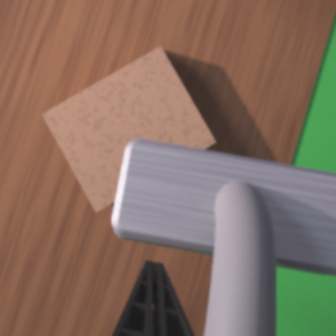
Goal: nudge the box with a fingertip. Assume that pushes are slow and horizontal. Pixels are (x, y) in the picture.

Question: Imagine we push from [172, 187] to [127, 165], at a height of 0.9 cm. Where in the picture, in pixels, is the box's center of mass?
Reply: [130, 125]

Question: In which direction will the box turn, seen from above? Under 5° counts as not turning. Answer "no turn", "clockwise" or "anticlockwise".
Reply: clockwise
